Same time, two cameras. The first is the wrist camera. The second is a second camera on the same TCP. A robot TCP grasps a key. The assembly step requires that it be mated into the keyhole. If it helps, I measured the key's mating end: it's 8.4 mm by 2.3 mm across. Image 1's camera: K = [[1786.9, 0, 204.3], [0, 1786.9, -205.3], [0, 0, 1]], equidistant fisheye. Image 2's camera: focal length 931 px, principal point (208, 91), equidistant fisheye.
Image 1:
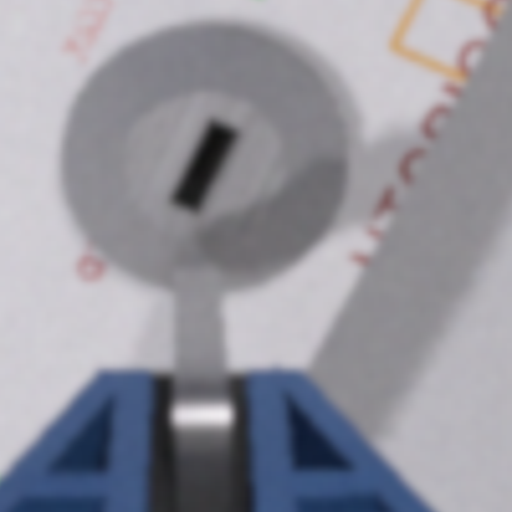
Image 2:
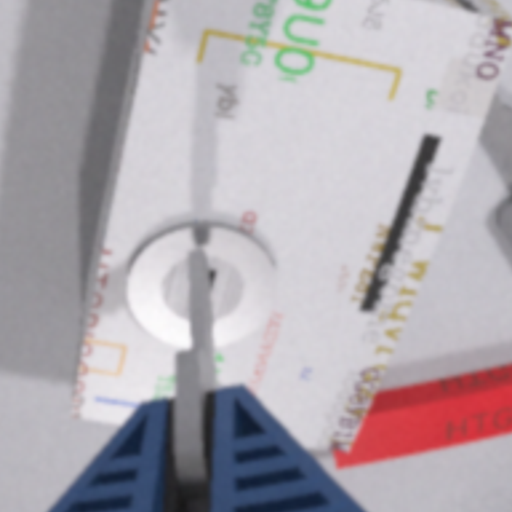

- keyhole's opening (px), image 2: (202, 290)
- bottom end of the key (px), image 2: (200, 257)
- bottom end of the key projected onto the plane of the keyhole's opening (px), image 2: (199, 250)
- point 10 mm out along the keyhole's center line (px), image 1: (203, 212)
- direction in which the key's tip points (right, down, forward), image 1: [-0.02, -0.10, 0.99]
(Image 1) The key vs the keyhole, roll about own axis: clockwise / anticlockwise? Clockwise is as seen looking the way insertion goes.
anticlockwise
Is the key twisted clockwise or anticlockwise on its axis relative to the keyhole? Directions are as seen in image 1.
anticlockwise
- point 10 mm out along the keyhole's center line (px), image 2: (205, 326)
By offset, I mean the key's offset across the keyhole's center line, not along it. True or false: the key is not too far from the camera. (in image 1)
False
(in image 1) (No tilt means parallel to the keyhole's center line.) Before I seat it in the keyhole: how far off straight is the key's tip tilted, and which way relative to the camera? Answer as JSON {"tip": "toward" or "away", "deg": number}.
{"tip": "away", "deg": 5}
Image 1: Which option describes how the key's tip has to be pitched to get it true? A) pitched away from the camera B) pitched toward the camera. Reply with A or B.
B
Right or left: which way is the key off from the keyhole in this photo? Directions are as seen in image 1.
It's off to the left.
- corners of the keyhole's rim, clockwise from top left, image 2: (199, 267), (217, 270), (205, 312), (188, 309)
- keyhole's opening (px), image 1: (204, 166)
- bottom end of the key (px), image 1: (190, 258)
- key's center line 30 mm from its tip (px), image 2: (205, 392)
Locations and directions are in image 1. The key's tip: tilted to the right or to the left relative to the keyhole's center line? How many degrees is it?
left, 2°
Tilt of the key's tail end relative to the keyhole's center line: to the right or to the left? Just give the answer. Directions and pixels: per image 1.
right
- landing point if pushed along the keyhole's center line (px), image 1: (190, 248)
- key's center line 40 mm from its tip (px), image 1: (198, 459)
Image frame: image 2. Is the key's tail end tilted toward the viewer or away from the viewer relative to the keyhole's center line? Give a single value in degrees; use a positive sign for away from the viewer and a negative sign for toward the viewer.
5
